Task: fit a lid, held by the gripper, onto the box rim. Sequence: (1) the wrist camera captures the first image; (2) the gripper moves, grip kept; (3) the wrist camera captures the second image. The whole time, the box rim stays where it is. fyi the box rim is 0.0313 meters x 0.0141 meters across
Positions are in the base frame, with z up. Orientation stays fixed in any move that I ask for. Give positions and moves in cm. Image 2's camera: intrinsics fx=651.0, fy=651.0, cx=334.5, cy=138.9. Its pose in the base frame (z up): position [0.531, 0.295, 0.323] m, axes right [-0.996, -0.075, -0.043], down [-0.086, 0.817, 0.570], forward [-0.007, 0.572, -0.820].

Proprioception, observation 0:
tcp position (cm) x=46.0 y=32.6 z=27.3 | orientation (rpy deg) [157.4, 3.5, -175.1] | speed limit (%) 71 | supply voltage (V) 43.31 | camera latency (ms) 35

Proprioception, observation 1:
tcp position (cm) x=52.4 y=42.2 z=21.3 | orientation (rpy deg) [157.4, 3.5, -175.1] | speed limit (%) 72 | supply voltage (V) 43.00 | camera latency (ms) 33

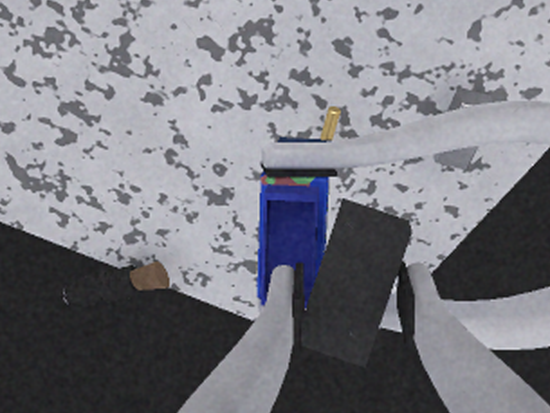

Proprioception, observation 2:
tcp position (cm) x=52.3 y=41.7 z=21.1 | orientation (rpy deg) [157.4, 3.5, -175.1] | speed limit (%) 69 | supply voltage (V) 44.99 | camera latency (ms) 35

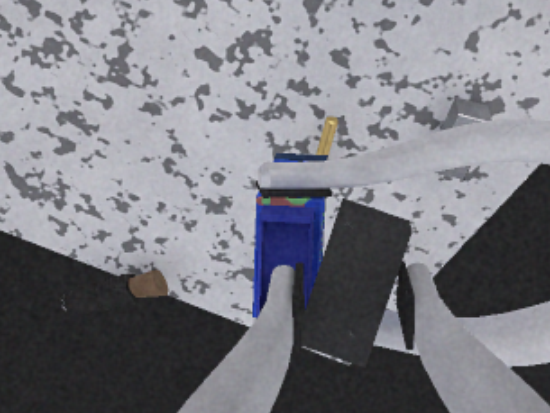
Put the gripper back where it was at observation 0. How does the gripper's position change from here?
x=-6.3 y=-9.1 z=6.2
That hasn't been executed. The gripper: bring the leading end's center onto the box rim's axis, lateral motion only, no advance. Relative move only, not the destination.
x=1.8 y=0.2 z=0.1
